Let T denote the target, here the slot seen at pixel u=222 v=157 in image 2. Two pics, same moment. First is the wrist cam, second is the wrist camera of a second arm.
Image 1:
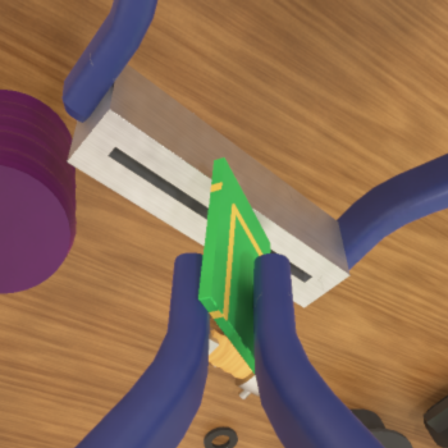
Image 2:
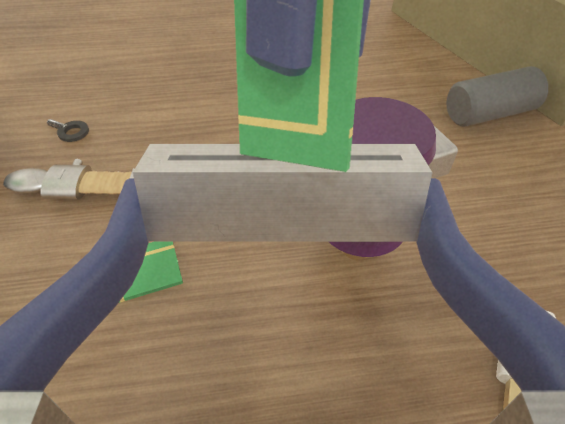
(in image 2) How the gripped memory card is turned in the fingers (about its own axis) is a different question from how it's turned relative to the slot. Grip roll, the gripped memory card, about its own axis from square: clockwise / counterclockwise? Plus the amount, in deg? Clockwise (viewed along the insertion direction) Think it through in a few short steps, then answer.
Across its leading end, its midline runs from (242, 153) to (348, 170)
Square in the fingers, that would run from (256, 147) to (335, 178)
So it's rolled about 23° counterclockwise
So: 23 deg counterclockwise
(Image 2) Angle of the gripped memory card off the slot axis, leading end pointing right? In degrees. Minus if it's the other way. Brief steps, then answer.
Leading end at (292, 161)
10 mm back along its center line: (293, 113)
If it were straight, that would be at (293, 115)
The difference has a component of 0.8 px right
At about 5.08 px/mm, that's 0.8 / 5.08 = 0.2 mm
Its back end leans asin(0.2 / 10) = 1° that way, so its leading end points left
So: -1
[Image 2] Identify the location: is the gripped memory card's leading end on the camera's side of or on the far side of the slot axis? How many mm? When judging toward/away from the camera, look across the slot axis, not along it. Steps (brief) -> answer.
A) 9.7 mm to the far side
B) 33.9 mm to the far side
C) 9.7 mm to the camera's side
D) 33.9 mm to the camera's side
Image 2: leading end at (292, 161), slot at (222, 157)
Image 1: leading end at (244, 203), slot at (270, 254)
Let g be the gap along the axis, d the offset away from image 2's camera, and s the offset to the right in image 2
s ≈ 15.2 mm
In image 2 it looks -1.8 mm out along the axis: 0.9 g + 0.44 d - 0.04 s = -1.8
In image 1 it looks -4.0 mm across the axis (right is positive): -0.7 d - 0.71 s = -4.0
Solving: g = 3.4 mm, d = -9.7 mm
So: C
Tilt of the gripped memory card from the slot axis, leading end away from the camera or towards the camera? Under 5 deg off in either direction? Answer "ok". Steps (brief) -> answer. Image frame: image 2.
If it were straight, the gripped memory card would be seen about 63° from end-on
It's seen about 70° from end-on
Its back end leans 70 - 63 = 7° away from the camera, so its leading end points towards the camera
So: Towards
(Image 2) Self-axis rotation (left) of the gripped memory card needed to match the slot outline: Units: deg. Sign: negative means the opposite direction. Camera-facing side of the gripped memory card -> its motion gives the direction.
-26
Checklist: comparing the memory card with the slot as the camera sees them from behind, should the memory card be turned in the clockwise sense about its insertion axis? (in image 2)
No
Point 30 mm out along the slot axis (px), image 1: (282, 365)
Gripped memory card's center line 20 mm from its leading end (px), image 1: (239, 283)
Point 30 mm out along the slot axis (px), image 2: (209, 15)
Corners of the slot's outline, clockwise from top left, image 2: (169, 155), (275, 155), (275, 160), (167, 160)
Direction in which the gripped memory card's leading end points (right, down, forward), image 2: [-0.01, 0.89, 0.45]
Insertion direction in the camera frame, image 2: [0.00, 0.83, 0.56]
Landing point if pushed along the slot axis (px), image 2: (292, 176)
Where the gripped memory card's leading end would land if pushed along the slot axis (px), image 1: (243, 192)
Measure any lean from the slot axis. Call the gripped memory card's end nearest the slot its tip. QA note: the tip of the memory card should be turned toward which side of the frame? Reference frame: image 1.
Left
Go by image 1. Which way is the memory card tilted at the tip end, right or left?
Right
